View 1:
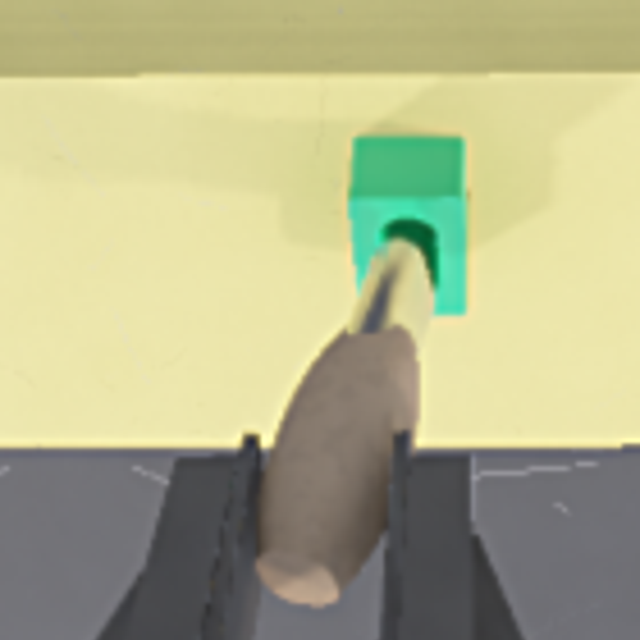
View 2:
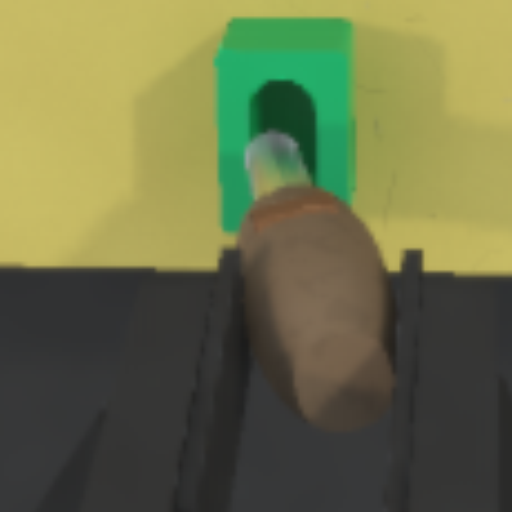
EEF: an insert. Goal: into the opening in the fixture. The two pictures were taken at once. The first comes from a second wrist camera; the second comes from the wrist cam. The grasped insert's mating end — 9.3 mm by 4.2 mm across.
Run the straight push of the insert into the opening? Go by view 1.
Not yet. Tilt the insert's tail end 13° right, pivoting on its tip. Roll it 11° clockwise, as seen from its tail end. Shift the insert 1.9 mm away from the camera. Then guide it straight in.

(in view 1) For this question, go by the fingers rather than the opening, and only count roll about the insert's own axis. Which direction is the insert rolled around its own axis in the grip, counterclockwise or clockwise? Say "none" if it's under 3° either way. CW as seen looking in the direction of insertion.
counterclockwise
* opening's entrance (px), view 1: (409, 260)
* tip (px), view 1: (406, 277)
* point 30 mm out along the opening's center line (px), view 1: (396, 540)
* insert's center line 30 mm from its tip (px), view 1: (304, 559)
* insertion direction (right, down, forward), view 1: [0.01, -0.77, 0.63]
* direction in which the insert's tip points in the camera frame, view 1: [0.23, -0.75, 0.61]
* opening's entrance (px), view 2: (282, 144)
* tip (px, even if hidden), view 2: (278, 186)
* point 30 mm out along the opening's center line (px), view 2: (236, 317)
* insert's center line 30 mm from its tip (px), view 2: (340, 370)
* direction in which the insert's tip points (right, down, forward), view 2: [-0.23, -0.39, 0.89]
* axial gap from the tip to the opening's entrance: 3.9 mm
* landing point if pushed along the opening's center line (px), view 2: (283, 167)
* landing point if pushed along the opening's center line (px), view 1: (408, 245)

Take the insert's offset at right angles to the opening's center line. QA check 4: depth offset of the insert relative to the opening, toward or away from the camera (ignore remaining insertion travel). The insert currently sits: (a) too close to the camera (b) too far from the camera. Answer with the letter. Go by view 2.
b

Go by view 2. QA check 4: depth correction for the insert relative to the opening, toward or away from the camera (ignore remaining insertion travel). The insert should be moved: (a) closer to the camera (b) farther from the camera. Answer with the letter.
a
